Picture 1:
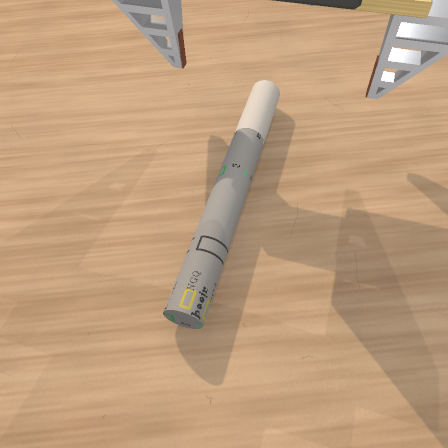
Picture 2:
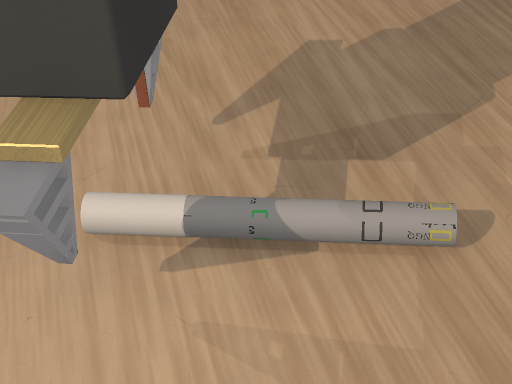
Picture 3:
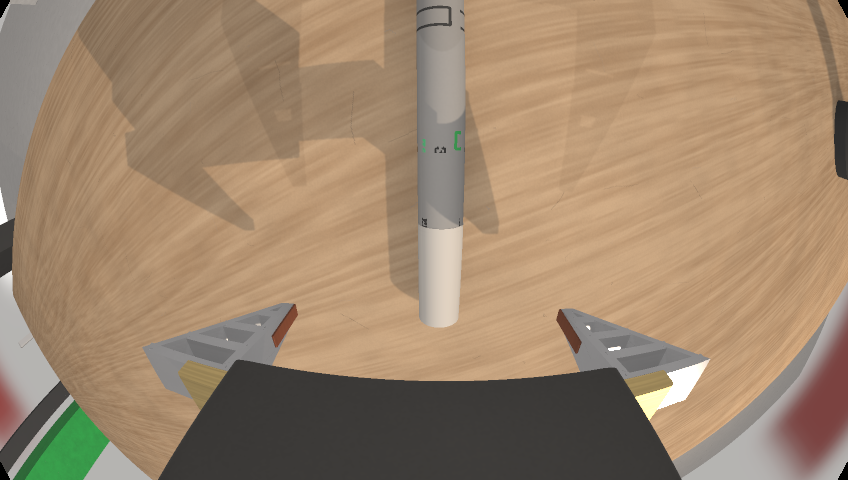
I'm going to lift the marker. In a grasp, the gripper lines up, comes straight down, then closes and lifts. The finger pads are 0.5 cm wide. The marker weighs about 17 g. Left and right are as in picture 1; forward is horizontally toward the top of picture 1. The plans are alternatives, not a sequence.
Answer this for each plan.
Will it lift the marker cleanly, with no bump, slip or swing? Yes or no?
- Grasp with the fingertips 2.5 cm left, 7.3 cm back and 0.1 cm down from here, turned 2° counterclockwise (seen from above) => No
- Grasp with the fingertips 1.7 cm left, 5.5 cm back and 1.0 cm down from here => No
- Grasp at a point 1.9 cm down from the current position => Yes
